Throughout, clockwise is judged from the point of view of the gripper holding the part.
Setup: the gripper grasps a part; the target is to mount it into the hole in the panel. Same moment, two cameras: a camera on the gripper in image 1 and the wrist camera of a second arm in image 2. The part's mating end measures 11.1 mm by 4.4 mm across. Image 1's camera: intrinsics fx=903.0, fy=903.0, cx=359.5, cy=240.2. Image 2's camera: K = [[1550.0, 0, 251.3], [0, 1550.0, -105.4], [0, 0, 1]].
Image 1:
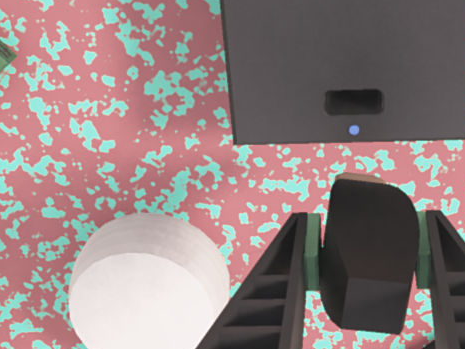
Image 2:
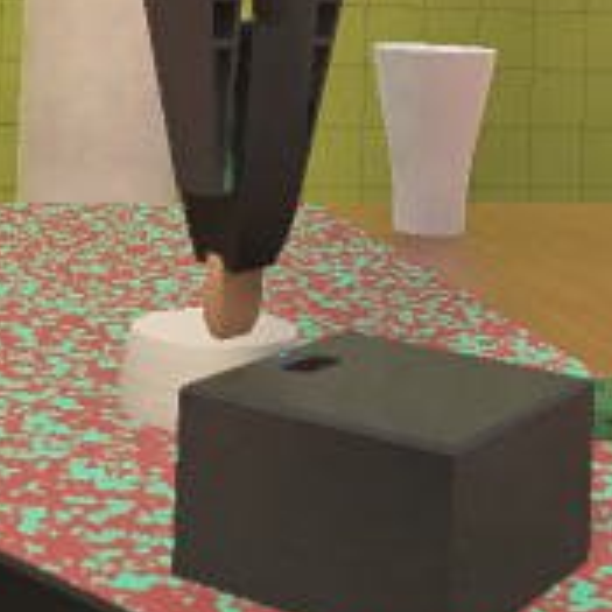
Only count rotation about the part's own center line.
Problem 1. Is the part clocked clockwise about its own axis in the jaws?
Yes

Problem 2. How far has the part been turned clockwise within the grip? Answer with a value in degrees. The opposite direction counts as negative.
+9

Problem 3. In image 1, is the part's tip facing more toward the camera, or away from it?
Away
